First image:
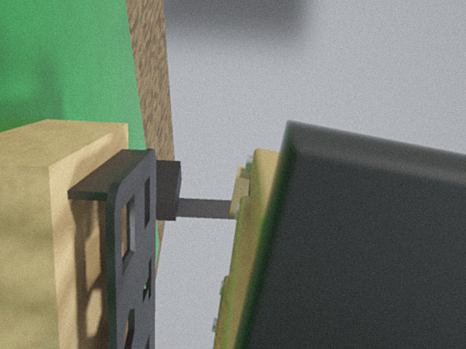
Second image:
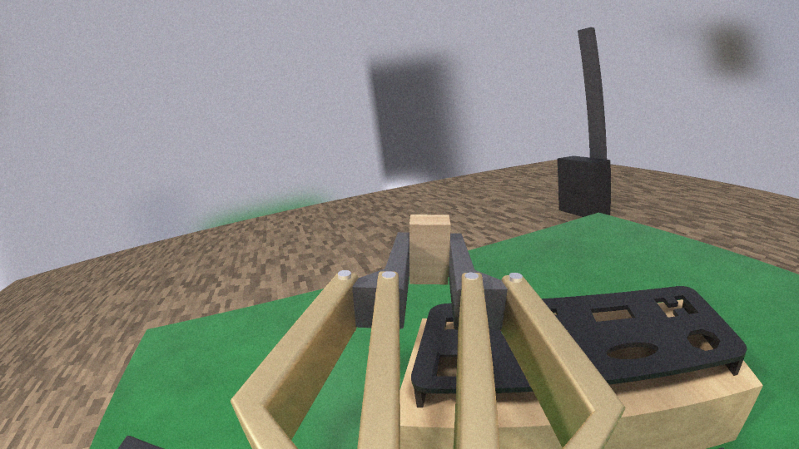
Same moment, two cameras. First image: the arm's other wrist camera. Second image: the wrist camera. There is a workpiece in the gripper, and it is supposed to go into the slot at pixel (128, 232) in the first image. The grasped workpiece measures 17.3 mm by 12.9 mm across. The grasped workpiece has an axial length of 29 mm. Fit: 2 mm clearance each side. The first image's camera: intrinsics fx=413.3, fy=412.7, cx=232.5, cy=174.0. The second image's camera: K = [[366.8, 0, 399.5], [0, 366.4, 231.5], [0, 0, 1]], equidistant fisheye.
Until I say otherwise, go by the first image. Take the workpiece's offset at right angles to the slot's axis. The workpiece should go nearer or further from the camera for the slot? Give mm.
Nearer, 10 mm.
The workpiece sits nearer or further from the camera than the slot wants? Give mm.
Further, 10 mm.
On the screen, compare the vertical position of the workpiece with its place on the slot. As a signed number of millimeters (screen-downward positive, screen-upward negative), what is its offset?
-18 mm
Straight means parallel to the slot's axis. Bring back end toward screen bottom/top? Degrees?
Toward screen top, 8°
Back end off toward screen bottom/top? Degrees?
Toward screen bottom, 8°
